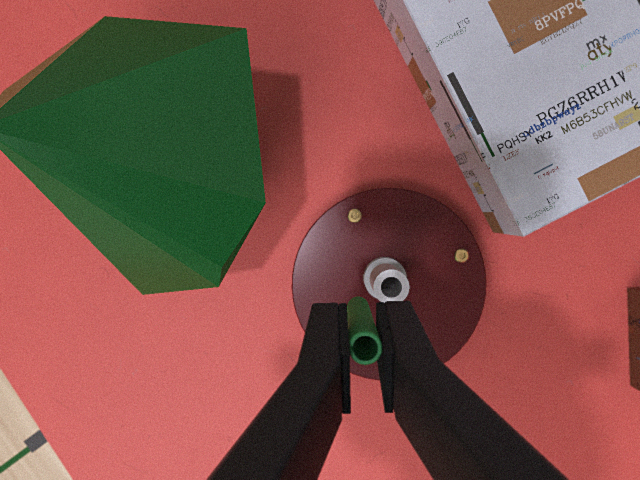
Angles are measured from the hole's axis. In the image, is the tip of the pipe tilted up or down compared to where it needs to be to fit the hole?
down
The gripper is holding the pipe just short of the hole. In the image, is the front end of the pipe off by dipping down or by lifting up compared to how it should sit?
down
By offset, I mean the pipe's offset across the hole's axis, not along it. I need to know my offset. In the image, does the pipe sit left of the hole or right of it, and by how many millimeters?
Left of it, 12.4 mm
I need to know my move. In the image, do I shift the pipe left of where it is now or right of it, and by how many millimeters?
Right of it, 12.4 mm
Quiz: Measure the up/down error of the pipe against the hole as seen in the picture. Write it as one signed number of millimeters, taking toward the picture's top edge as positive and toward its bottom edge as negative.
-2.4 mm
